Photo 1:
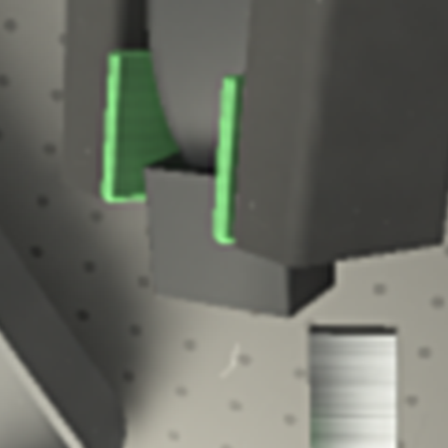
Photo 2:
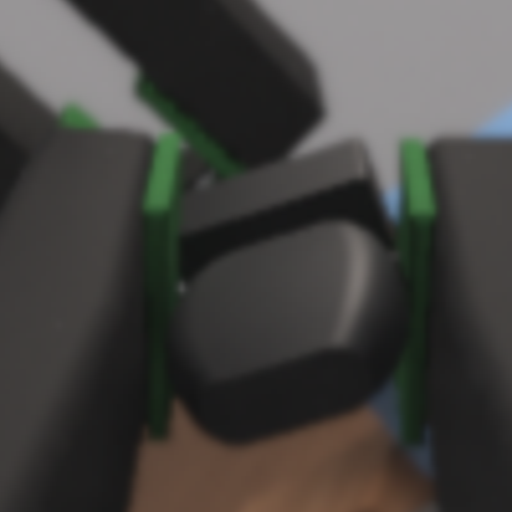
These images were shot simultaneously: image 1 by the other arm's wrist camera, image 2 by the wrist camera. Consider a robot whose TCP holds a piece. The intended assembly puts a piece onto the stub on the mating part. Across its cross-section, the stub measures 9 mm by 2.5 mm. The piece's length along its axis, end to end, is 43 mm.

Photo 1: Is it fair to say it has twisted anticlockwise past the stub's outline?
No
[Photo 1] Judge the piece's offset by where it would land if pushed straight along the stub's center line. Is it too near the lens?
No
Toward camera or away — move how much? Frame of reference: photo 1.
5.0 mm toward the camera.
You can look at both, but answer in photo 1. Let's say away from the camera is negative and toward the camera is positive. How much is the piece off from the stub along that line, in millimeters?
-5.0 mm
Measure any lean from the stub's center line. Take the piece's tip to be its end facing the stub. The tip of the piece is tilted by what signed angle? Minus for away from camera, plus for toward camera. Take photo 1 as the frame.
+2.7°
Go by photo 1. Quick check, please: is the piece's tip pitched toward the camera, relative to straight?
Yes
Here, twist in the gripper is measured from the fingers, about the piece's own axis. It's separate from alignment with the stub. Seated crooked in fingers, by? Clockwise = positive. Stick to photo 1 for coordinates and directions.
-20.5°
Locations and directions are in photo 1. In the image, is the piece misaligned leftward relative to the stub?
Yes
